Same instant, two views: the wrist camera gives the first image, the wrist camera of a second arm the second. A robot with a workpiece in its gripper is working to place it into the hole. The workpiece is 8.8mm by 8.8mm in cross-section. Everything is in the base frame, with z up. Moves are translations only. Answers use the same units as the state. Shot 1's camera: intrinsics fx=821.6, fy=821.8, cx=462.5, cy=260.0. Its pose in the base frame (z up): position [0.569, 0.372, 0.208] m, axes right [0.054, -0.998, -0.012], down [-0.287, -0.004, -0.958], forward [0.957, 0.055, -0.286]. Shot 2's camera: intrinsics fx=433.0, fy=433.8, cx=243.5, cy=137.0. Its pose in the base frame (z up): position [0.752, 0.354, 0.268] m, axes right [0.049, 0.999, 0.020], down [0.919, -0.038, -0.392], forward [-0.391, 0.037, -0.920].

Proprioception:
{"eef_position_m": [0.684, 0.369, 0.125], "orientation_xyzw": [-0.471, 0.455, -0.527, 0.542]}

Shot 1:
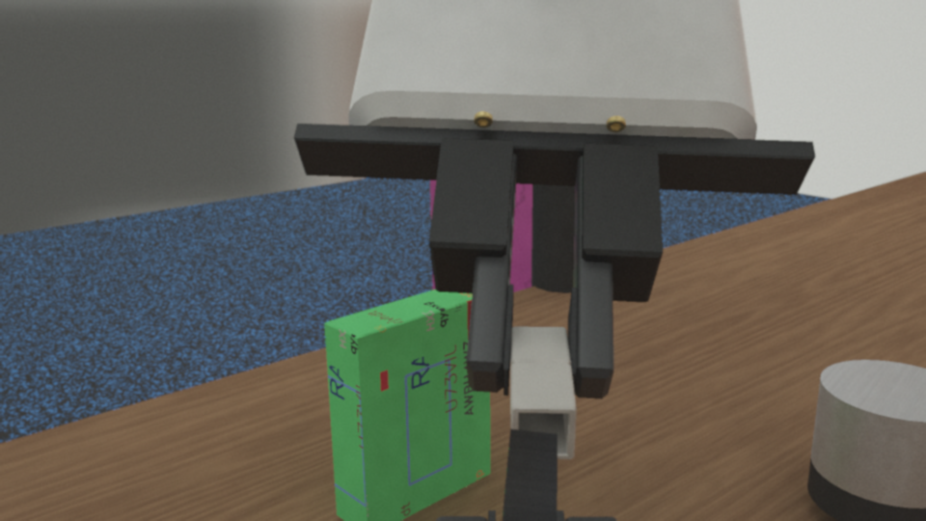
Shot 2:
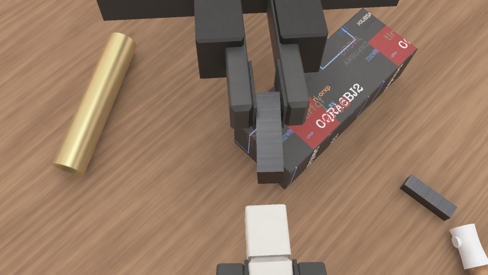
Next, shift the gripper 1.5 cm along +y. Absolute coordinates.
[0.684, 0.384, 0.125]

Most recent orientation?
[-0.471, 0.455, -0.527, 0.542]

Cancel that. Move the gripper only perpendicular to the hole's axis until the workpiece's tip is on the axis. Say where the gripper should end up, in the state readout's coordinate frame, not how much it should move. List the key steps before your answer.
Now at [0.684, 0.369, 0.125]
Move by [0.001, -0.003, -0.004]
x: 0.684 + 0.001 = 0.685
y: 0.369 - 0.003 = 0.366
z: 0.125 - 0.004 = 0.121
Answer: [0.685, 0.366, 0.121]
